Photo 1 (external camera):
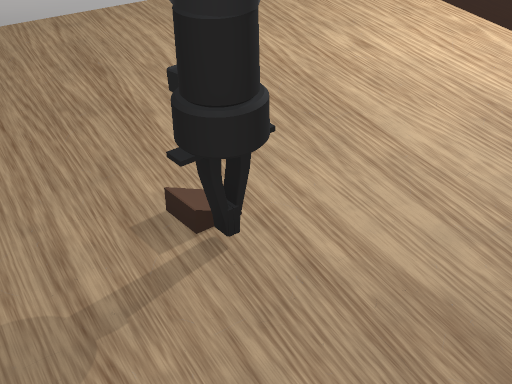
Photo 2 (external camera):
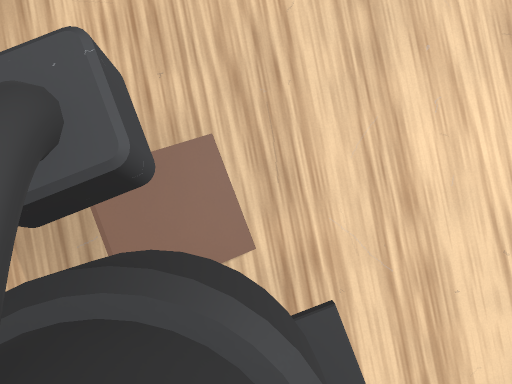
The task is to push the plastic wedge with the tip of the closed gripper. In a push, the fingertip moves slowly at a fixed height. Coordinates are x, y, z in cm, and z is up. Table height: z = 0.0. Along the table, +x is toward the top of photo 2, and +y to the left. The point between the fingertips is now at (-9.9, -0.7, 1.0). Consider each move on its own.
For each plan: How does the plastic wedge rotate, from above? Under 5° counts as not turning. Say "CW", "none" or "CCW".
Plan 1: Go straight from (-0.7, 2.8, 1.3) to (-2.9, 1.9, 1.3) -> none
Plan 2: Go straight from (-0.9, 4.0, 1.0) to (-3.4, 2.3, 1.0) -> none
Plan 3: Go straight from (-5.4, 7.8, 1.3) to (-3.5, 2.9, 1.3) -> CW
